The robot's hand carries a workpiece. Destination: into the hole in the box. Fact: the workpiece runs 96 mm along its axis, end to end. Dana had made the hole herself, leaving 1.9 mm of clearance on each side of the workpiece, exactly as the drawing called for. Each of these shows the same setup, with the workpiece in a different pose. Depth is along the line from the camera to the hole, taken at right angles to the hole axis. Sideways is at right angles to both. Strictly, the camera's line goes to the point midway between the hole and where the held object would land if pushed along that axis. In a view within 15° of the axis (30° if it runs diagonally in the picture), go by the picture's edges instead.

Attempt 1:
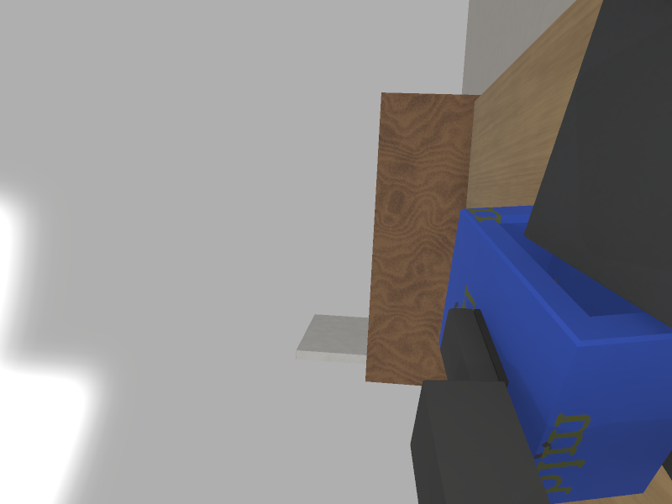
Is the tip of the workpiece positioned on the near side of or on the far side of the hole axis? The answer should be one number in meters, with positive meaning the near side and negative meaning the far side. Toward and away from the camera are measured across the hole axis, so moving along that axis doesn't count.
0.0073
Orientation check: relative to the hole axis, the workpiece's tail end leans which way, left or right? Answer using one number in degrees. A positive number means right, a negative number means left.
3
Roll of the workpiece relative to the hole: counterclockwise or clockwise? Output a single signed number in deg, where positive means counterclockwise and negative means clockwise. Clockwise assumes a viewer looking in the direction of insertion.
15

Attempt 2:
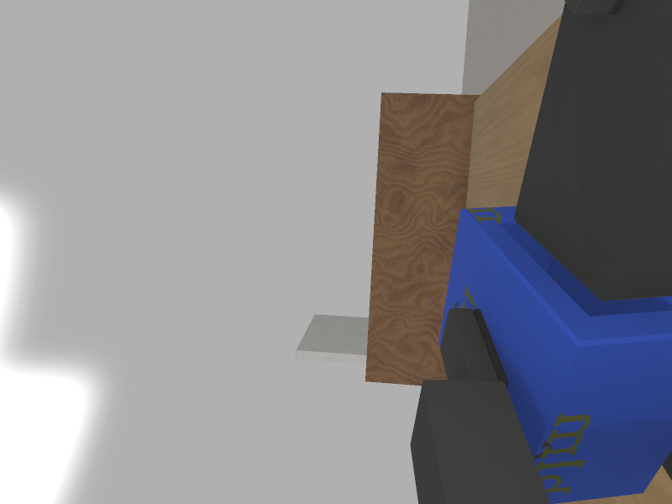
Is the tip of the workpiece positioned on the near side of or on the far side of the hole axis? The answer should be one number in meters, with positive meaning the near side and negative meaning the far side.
0.0003
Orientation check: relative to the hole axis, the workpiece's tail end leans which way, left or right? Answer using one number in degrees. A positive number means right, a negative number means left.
0
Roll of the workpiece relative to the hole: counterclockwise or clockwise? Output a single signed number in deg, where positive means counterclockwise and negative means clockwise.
0
